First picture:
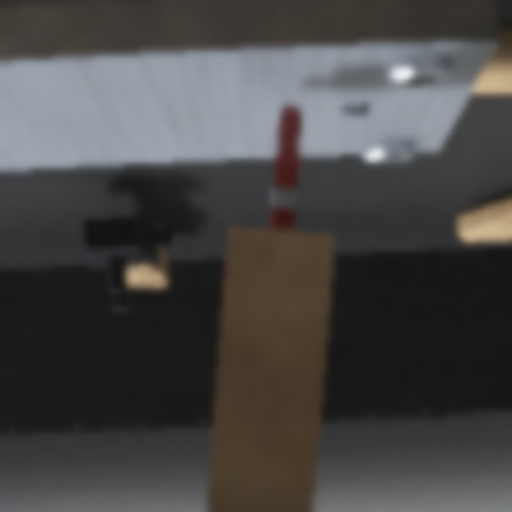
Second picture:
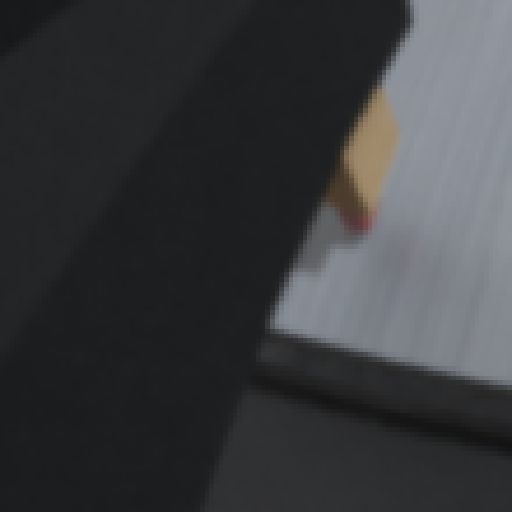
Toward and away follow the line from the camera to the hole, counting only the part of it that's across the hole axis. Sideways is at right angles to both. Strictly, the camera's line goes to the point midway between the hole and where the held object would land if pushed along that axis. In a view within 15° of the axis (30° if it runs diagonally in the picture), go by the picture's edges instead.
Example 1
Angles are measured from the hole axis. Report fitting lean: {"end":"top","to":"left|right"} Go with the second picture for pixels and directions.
{"end":"top","to":"right"}
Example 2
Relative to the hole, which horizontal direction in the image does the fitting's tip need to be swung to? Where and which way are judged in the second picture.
Right
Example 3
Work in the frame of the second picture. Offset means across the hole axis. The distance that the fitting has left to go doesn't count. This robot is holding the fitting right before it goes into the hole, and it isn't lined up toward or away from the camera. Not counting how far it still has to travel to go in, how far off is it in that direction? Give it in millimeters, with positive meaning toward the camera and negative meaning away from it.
+11.7 mm
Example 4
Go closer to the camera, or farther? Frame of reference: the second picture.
Farther.
